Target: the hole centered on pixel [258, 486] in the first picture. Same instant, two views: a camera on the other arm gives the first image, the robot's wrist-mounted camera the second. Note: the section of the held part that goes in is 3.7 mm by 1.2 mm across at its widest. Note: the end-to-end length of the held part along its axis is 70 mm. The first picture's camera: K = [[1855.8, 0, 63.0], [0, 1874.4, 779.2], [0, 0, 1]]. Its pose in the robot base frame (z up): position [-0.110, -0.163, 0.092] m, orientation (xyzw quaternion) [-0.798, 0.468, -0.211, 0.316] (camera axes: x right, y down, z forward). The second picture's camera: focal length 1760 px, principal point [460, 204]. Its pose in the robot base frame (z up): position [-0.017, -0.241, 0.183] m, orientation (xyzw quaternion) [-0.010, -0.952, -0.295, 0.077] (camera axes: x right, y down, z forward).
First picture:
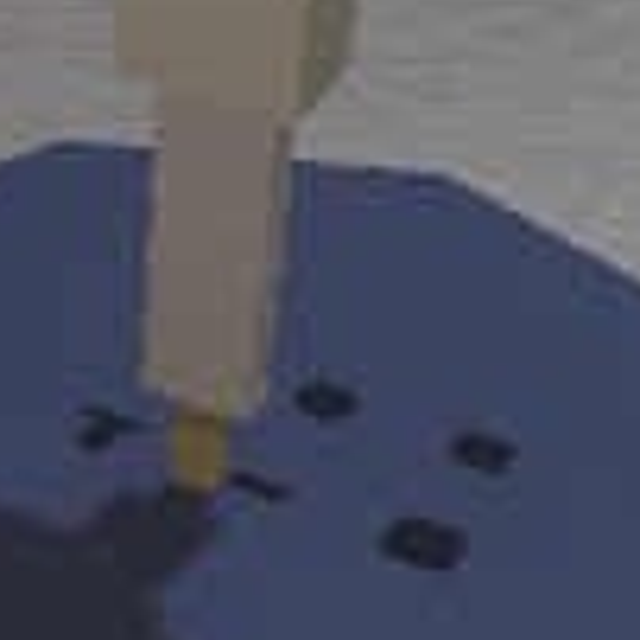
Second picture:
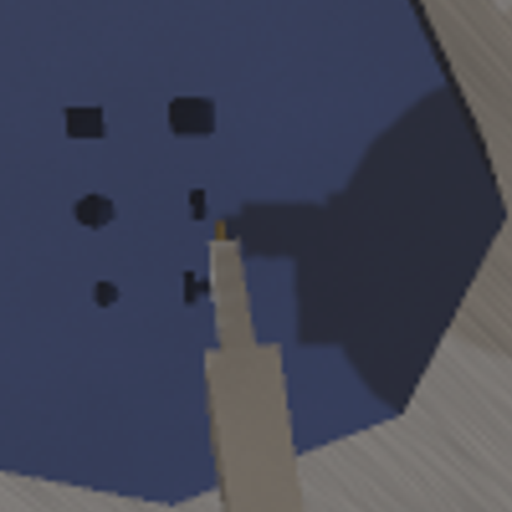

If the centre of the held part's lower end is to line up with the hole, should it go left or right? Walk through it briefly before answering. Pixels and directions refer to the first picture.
Tip at [196, 483], hole at [258, 486]
Gap along the axis ≈ 0.2 mm
Pushed straight in, it lands at [196, 485]
Its miss has a component of 61.9 px left
Scale that way ≈ 15.39 px/mm
Offset = 61.9 / 15.39 = 4.0 mm
Final answer: right
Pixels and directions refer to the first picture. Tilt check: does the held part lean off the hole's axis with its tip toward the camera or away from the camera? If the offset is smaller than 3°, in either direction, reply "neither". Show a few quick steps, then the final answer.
If it were straight, the held part would be seen about 54° from end-on
It's seen about 52° from end-on
Its tail end leans 54 - 52 = 2° toward the camera, so its tip points away from the camera
Final answer: neither
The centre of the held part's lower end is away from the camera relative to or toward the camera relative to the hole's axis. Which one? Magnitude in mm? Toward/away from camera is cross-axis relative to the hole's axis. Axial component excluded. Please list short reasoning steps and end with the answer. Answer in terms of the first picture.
The first picture: tip at [196, 483], hole at [258, 486]
The second picture: tip at [219, 230], hole at [198, 204]
Let g be the gap along the axis, d the offset away from the first picture's camera, and s the offset to the right in the first picture
s ≈ -4.0 mm
In the first picture it looks -0.3 mm out along the axis: 0.81 g + 0.59 d + 0.01 s = -0.3
In the second picture it looks 2.1 mm across the axis (right is positive): -0.93 d - 0.36 s = 2.1
Solving: g = 0.2 mm, d = -0.7 mm
Final answer: 0.7 mm toward
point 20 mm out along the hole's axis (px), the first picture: [298, 200]
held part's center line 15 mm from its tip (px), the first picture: [212, 280]
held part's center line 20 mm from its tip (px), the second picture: [236, 341]
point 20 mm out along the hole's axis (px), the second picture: [204, 314]
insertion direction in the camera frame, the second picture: [-0.15, -0.56, 0.81]
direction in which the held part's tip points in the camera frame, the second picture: [-0.20, -0.56, 0.80]
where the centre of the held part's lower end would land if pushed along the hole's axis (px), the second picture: [219, 229]
